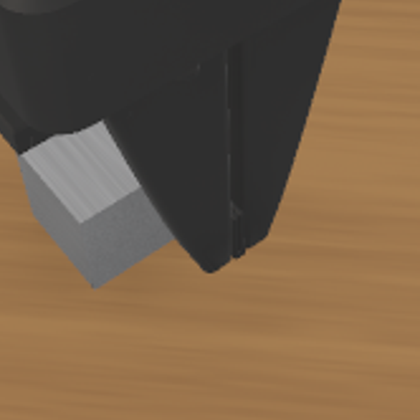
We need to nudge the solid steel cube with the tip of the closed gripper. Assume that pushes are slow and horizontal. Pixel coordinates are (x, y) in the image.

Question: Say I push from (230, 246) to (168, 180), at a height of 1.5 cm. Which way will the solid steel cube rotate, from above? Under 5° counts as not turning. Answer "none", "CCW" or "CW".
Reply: CCW
